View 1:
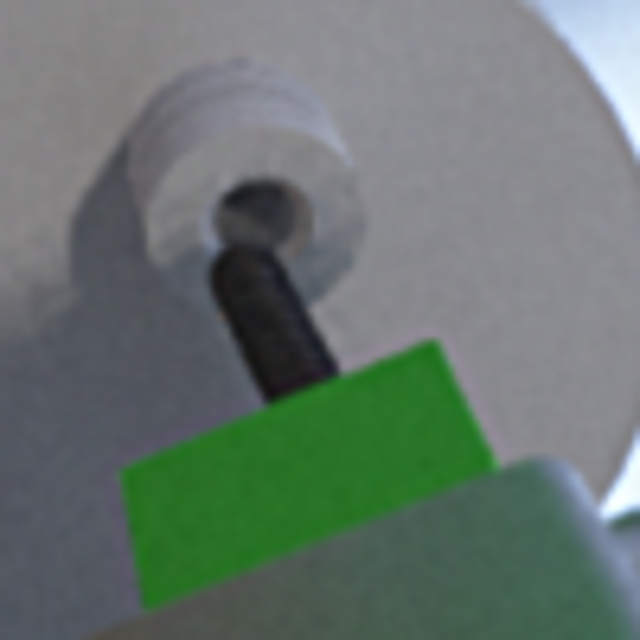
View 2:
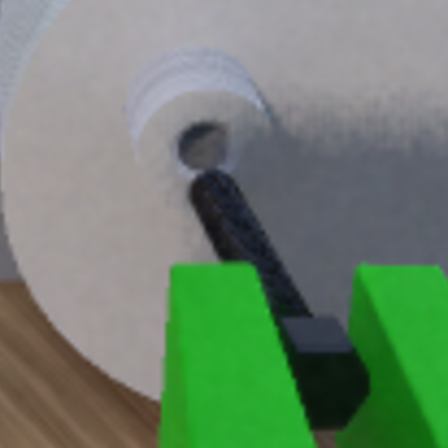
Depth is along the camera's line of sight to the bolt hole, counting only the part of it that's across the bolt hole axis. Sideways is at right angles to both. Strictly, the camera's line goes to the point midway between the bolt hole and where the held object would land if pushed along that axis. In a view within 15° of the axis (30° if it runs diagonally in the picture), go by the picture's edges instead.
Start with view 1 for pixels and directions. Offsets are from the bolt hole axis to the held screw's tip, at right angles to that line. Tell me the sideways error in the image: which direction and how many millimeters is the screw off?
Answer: Left, 1.9 mm
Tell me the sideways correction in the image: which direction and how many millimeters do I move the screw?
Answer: Right, 1.9 mm
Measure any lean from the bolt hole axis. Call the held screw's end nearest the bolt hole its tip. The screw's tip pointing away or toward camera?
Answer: toward
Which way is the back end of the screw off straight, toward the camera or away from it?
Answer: Away from the camera, by 3.7°.
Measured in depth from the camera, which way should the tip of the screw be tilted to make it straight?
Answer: Away from the camera
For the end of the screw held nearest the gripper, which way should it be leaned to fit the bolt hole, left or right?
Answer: left
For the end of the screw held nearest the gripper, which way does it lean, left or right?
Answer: right
